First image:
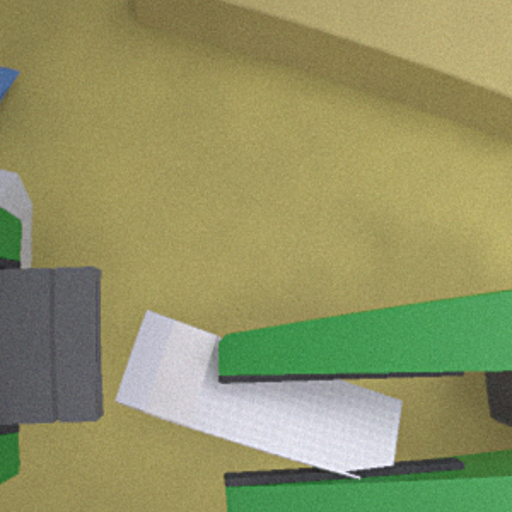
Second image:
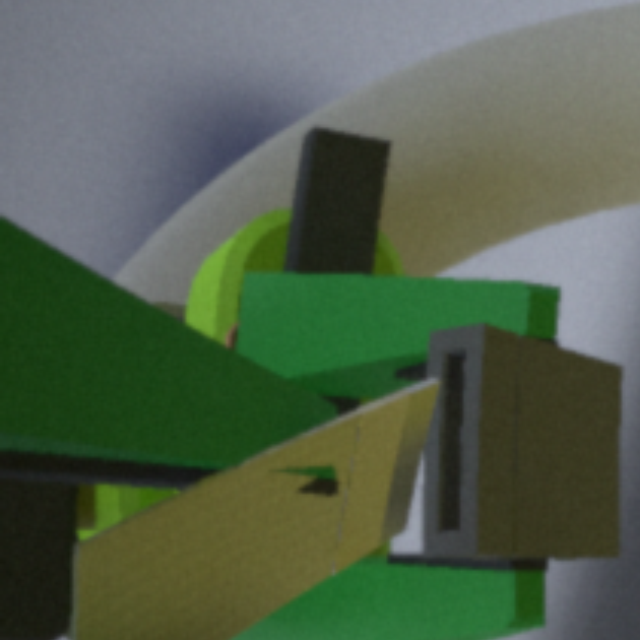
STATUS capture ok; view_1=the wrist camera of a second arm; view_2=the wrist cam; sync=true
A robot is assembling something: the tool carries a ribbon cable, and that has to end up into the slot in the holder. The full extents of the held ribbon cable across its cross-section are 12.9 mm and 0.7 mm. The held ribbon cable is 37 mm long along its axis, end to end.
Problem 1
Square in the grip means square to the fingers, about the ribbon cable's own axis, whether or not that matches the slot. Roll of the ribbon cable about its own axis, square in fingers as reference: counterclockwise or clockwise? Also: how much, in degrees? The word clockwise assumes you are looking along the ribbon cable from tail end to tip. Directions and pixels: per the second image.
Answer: Clockwise, 29°
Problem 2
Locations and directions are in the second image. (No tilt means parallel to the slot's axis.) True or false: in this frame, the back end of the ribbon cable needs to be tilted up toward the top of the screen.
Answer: True
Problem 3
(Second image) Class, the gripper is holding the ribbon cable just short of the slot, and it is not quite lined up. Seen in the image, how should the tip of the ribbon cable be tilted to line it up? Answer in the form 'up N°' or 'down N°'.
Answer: down 19°
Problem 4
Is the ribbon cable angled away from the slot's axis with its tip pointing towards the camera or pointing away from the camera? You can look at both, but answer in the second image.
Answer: Away
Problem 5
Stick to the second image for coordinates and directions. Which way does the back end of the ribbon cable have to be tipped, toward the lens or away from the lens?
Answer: Away from the lens
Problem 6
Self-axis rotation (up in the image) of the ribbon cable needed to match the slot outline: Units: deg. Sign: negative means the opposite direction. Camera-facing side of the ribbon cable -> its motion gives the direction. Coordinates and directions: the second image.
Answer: 29
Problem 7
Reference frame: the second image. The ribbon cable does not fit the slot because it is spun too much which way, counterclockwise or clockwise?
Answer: clockwise
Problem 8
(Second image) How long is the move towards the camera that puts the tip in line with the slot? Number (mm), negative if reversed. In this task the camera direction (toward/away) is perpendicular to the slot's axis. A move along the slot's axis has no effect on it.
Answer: -0.4
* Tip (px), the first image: (130, 355)
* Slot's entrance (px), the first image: (97, 343)
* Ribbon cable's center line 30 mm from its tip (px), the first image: (345, 427)
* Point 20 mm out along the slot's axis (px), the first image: (250, 339)
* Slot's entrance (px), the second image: (450, 440)
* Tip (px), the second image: (418, 455)
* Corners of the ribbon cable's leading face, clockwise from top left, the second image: (433, 377), (440, 380), (406, 530), (399, 526)
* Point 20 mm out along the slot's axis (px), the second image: (282, 414)
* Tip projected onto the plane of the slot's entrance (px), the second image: (451, 459)
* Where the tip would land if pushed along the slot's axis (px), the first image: (97, 356)
